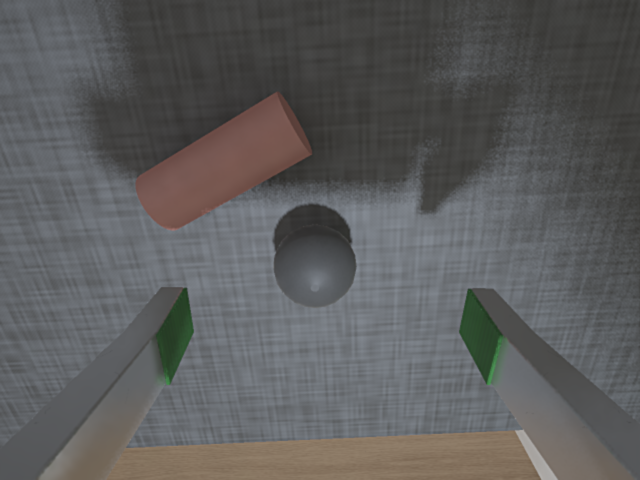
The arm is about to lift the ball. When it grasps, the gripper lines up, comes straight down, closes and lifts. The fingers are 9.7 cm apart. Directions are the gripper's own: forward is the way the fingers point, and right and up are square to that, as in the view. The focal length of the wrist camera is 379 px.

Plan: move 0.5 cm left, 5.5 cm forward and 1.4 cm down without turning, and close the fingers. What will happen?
It's held firmly, and lifts cleanly.

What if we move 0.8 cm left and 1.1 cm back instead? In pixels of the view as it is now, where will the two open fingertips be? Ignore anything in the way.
[156, 330] and [451, 330]

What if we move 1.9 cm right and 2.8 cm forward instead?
[254, 270] and [482, 271]
